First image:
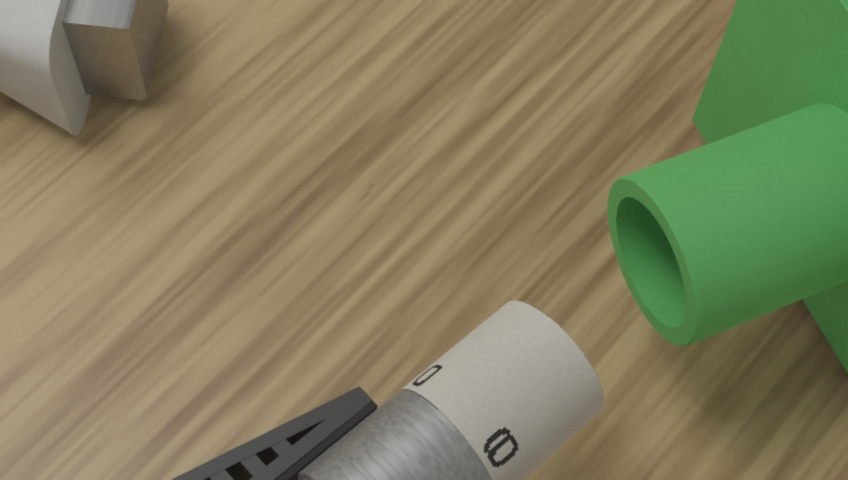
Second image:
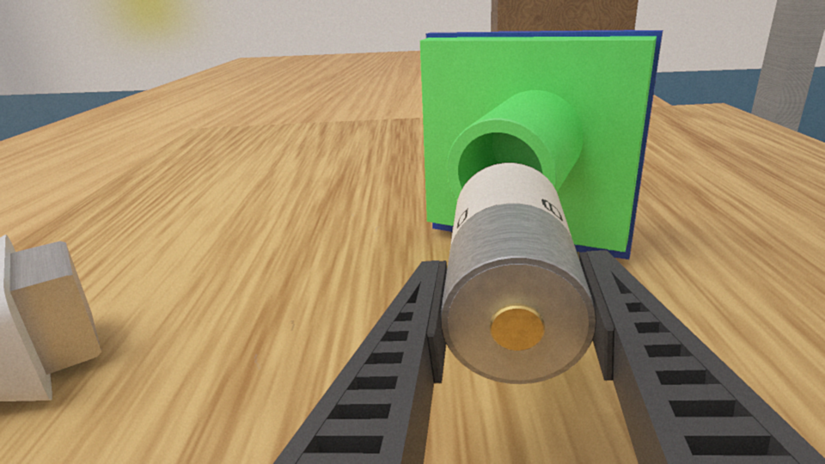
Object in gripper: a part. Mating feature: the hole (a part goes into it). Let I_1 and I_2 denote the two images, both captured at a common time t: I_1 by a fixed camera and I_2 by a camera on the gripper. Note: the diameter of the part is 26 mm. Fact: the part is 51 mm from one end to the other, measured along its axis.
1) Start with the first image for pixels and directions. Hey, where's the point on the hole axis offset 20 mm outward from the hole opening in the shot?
[555, 299]
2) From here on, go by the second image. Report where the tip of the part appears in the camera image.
[507, 212]
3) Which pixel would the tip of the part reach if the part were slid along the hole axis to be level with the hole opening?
[532, 179]
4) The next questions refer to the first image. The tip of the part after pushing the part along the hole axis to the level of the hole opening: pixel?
[675, 308]
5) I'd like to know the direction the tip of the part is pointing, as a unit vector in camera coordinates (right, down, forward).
[0.74, -0.57, 0.34]
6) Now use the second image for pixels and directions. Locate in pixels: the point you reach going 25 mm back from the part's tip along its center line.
[511, 257]
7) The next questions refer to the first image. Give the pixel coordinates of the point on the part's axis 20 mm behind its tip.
[473, 424]
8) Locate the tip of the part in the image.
[553, 356]
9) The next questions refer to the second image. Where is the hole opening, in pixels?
[498, 175]
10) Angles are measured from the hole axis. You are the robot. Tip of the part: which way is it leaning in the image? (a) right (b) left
b
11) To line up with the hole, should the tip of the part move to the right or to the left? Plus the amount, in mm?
10.2 mm left
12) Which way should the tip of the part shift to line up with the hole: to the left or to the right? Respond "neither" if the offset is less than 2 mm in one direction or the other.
left
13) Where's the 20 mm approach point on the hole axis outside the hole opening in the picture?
[476, 198]
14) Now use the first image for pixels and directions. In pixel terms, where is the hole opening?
[649, 262]
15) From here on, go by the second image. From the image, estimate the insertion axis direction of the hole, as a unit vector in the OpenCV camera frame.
[0.44, -0.41, 0.80]
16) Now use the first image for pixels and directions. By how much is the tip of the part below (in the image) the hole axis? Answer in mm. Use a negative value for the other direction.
9.7
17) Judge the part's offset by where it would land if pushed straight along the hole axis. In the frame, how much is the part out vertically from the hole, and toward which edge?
9.7 mm, toward the bottom edge
